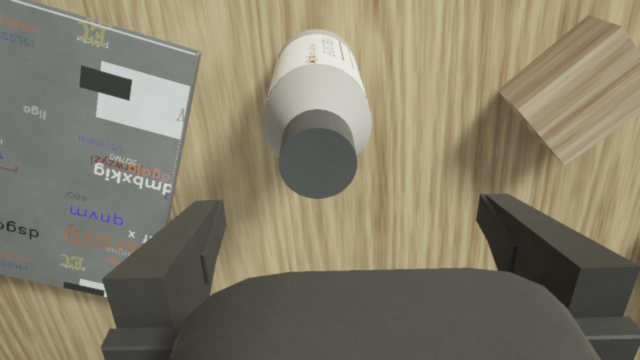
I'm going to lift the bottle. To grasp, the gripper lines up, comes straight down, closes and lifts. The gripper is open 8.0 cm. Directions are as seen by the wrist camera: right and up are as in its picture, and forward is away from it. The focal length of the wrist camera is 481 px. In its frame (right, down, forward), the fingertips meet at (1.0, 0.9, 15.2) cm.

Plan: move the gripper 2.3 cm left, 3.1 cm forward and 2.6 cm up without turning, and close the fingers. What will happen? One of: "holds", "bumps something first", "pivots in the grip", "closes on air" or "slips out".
holds
